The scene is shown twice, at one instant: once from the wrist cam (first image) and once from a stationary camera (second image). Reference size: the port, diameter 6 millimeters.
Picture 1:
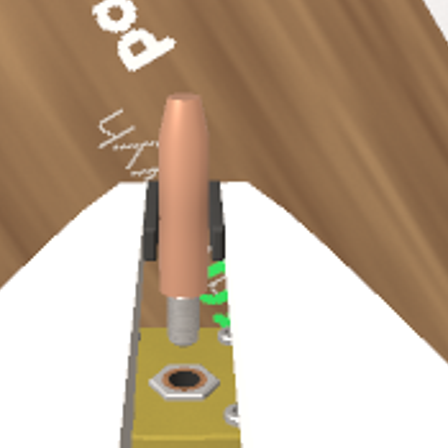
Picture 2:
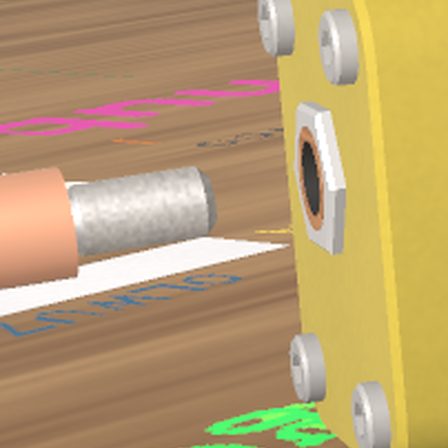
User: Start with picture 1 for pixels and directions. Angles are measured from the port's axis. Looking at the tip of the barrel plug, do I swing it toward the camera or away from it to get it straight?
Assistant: Away
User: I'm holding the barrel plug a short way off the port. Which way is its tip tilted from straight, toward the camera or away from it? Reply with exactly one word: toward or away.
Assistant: toward
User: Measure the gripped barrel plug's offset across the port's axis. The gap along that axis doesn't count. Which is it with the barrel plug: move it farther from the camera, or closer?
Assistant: Move it closer to the camera, 1 mm.
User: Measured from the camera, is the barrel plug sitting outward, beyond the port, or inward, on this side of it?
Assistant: Outward
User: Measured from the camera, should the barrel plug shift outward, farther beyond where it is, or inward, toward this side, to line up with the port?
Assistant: Inward
